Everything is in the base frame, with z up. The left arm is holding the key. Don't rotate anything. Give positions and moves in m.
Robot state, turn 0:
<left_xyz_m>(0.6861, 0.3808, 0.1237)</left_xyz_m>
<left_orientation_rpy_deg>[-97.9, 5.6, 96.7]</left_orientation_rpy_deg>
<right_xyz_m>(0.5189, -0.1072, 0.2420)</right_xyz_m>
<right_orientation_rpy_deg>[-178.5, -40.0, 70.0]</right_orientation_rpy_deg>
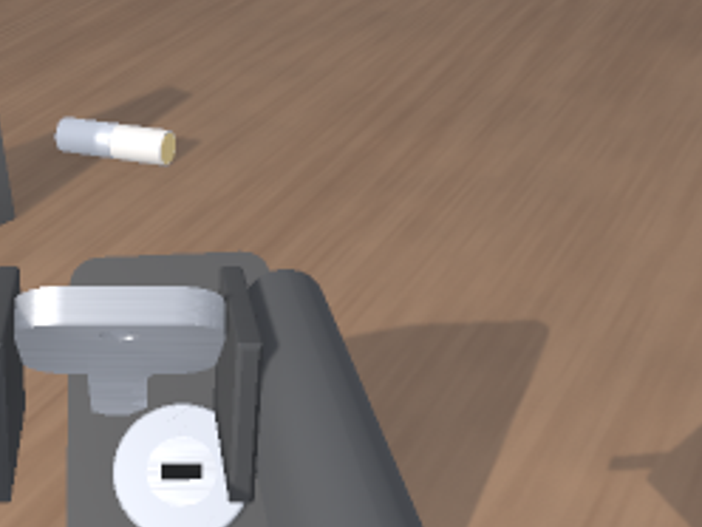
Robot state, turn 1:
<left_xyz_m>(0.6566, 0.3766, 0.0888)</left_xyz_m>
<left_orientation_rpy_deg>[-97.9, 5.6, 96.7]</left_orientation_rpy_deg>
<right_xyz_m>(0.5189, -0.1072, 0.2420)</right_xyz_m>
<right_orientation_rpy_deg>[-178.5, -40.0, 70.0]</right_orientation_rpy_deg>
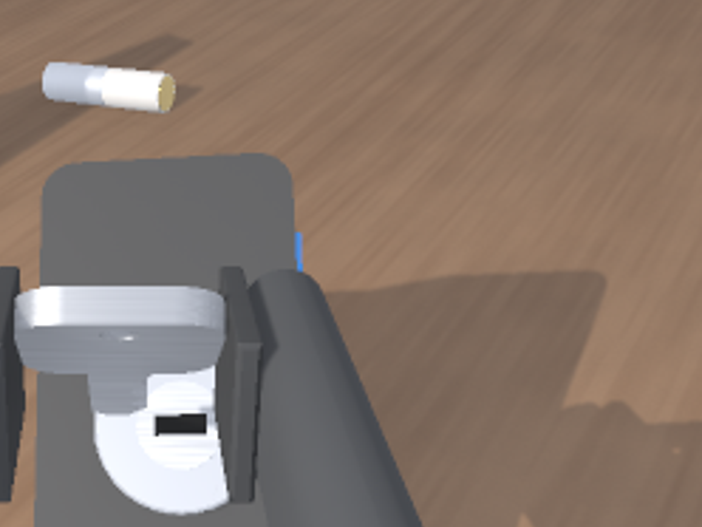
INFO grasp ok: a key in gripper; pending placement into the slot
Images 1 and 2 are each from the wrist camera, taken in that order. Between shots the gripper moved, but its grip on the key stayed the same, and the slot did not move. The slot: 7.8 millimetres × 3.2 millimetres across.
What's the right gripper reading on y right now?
-0.1072
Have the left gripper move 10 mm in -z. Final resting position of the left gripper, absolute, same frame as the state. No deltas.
(0.6566, 0.3766, 0.0788)
